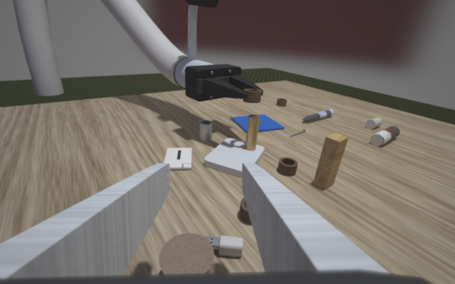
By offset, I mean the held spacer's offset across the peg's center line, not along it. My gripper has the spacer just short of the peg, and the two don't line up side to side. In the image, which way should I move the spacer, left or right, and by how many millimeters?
Right, 5.5 mm
